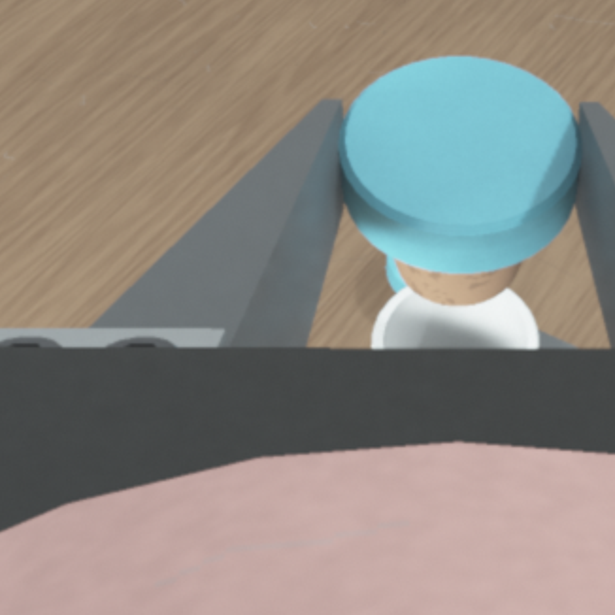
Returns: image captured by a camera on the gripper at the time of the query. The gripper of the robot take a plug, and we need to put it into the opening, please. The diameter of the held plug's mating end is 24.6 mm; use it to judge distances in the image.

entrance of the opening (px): [455, 338]
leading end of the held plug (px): [458, 255]
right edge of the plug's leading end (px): [520, 256]
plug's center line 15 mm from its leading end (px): [459, 193]
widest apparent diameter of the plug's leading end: 124 px
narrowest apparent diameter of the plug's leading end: 98 px
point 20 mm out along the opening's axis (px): [456, 268]
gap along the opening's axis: 26.3 mm
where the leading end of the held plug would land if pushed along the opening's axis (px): [457, 350]
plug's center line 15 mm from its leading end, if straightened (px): [458, 193]
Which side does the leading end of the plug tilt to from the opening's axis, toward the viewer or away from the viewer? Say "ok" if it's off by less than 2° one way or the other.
ok
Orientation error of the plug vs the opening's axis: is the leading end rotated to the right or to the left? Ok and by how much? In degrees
1° left
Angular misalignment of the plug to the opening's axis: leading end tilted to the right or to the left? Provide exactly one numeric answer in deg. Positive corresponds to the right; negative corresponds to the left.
-1
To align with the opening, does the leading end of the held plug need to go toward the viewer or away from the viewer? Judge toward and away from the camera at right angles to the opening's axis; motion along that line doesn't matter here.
away
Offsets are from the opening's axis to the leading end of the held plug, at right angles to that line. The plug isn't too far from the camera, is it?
No, it isn't.
